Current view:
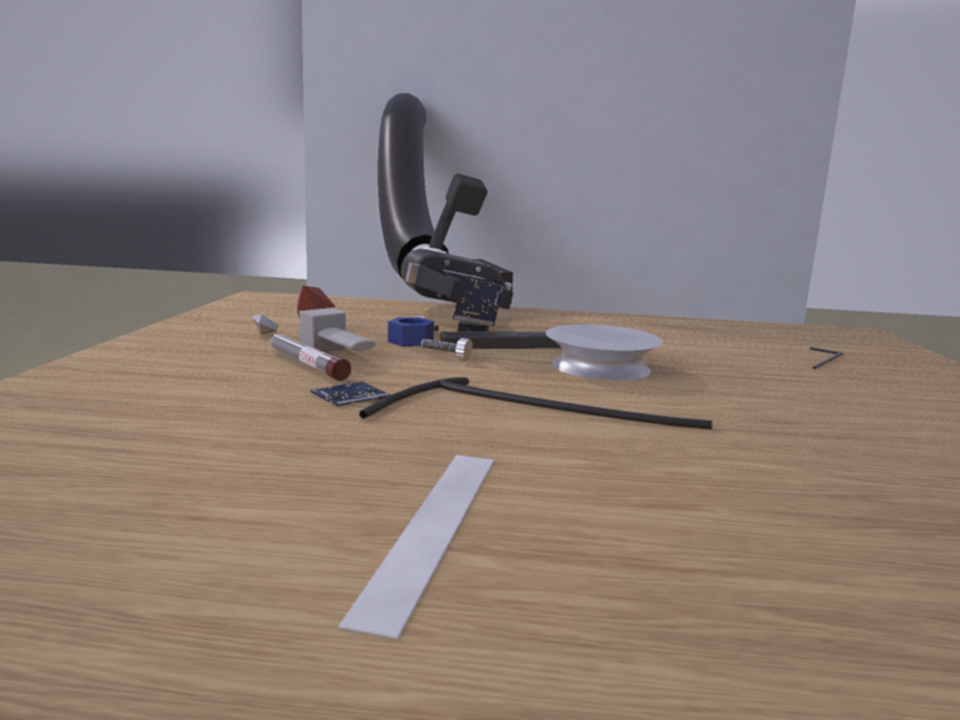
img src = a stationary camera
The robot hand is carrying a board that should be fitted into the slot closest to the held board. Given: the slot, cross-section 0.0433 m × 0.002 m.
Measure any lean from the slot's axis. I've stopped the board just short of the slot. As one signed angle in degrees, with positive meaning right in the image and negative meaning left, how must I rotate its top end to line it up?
-11.7°
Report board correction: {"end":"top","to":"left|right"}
{"end":"top","to":"left"}
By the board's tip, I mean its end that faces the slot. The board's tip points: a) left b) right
a
